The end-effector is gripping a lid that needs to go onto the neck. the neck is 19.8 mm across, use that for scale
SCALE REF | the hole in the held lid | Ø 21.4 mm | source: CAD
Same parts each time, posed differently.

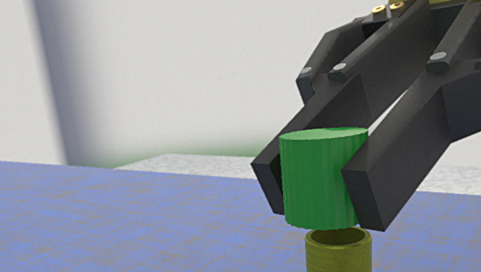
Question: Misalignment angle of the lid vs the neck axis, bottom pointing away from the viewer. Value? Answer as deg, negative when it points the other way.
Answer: -2
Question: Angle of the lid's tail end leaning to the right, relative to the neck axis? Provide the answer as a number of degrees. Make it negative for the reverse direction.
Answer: -1

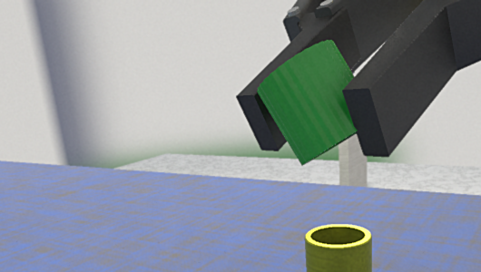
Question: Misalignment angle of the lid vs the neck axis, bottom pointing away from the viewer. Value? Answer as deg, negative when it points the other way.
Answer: -11
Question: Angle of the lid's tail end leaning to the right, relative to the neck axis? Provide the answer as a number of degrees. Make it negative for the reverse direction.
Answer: -29

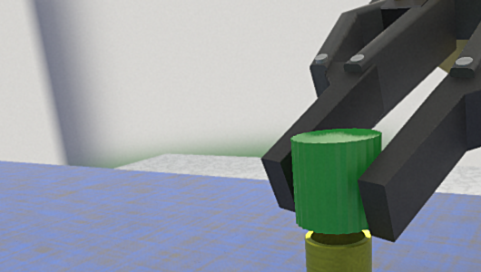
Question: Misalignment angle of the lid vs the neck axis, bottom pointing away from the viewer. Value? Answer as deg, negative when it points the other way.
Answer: 0
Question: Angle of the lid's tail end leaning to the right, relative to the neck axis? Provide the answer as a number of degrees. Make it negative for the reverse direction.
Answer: 0
